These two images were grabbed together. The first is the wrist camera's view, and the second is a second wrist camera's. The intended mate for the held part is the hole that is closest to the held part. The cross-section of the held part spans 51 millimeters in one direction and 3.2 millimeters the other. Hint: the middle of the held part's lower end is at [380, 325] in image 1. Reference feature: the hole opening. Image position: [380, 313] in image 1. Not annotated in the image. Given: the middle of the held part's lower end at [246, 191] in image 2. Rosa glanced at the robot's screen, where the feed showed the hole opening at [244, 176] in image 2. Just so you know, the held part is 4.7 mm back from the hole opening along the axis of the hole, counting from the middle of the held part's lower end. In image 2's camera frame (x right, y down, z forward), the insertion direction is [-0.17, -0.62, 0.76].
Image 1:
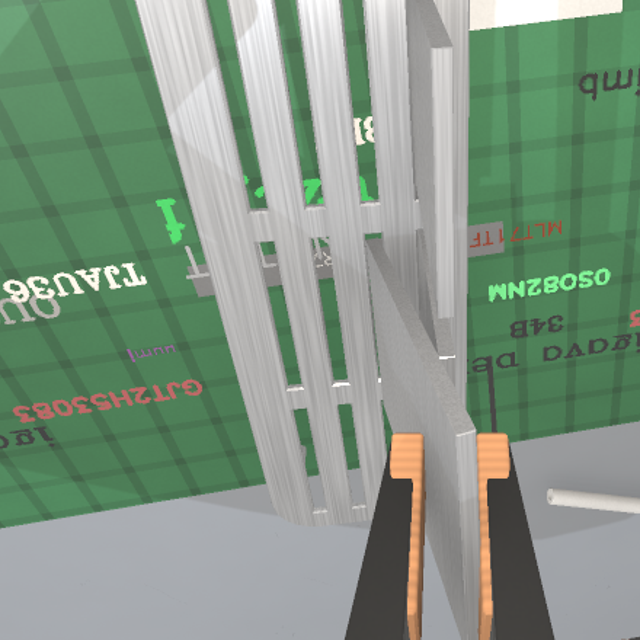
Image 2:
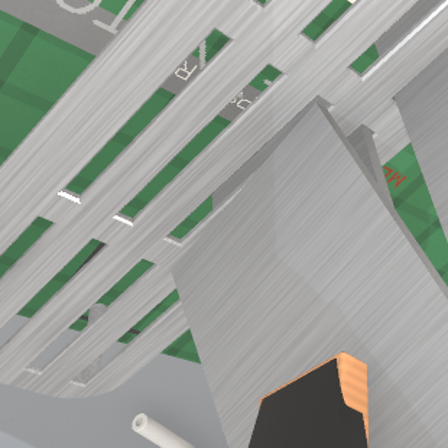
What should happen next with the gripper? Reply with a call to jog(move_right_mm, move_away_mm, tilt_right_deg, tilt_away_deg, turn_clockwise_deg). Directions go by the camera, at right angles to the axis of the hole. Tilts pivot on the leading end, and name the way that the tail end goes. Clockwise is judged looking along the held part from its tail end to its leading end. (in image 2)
jog(0.0, 0.1, -15, 0, 0)

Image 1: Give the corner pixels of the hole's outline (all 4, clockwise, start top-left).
[364, 235], [381, 234], [393, 378], [379, 380]

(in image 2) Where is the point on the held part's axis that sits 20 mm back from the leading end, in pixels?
[278, 259]

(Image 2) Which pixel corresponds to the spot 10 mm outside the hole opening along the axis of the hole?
[247, 209]

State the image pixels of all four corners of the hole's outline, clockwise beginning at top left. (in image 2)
[165, 238], [317, 97], [332, 106], [180, 245]

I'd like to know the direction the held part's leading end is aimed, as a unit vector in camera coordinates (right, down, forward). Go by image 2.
[-0.42, -0.58, 0.70]

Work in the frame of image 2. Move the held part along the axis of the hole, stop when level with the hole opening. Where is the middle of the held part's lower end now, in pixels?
[244, 176]

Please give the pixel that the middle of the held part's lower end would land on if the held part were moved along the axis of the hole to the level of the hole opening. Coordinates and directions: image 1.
[380, 313]
